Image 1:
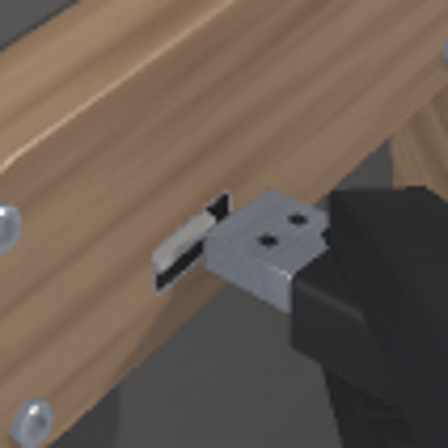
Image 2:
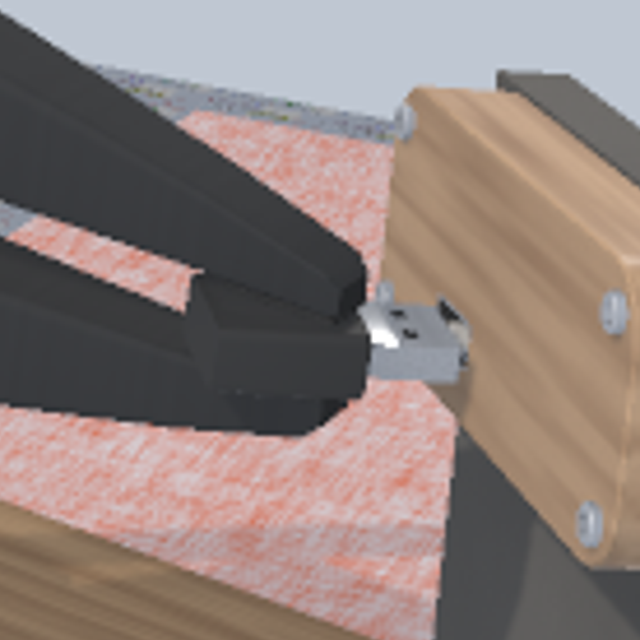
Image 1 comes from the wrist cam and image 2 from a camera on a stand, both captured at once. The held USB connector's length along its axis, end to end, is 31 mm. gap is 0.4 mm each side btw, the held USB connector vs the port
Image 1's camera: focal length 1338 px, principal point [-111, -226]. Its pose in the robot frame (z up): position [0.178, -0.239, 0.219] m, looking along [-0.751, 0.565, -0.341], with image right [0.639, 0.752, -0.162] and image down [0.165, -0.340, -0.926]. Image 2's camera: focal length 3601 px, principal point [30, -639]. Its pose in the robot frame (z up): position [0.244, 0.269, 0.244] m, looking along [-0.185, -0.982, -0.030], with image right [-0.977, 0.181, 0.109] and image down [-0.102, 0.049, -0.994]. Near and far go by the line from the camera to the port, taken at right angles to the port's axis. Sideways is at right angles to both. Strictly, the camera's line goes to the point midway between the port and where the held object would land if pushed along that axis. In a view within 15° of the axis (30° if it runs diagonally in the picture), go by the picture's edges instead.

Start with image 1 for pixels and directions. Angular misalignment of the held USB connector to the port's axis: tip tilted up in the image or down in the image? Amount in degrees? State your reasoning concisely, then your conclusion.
Tip at [237, 226]
10 mm back along its center line: [318, 267]
If it were straight, that would be at [318, 267]
The difference has a component of 0.0 px up in the image
At about 9.95 px/mm, that's 0.0 / 9.95 = 0.0 mm
Its tail end leans asin(0.0 / 10) = 0° that way
Answer: 0 degrees
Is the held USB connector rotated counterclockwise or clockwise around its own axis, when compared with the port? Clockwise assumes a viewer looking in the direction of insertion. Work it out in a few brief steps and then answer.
Across its tip, its midline runs from [236, 244] to [237, 207]
Matched to the port, that would run from [238, 243] to [235, 209]
So it's rolled about 8° clockwise
Answer: clockwise
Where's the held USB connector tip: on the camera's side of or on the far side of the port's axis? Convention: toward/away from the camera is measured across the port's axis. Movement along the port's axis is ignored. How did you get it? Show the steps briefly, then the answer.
Image 1: tip at [237, 226], port at [192, 241]
Image 2: tip at [446, 343], port at [452, 331]
Let g be the gap along the axis, d the offset away from image 1's camera, and s the offset downward in image 1
s ≈ -3.6 mm
In image 1 it looks 3.5 mm out along the axis: 0.86 g + 0.51 d + 0.01 s = 3.5
In image 2 it looks 1.4 mm across the axis (down is positive): 0.9 d + 0.43 s = 1.4
Solving: g = 2.2 mm, d = 3.3 mm
Answer: far side
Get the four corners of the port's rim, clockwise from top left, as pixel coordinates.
[152, 254], [227, 190], [230, 229], [157, 293]
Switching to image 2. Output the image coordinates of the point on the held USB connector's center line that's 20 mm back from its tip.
[288, 335]
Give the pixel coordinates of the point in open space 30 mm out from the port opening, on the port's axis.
[216, 319]
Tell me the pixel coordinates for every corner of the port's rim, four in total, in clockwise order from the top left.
[439, 295], [470, 327], [465, 369], [434, 336]
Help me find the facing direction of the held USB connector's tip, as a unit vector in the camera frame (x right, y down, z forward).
[0.98, 0.10, 0.19]
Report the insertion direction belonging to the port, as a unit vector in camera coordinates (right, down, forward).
[0.98, 0.10, 0.19]
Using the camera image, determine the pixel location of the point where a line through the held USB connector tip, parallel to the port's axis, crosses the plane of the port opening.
[463, 344]
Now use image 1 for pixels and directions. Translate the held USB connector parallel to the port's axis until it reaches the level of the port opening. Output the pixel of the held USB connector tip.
[220, 218]
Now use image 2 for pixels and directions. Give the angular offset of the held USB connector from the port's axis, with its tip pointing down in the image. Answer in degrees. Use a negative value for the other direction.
0
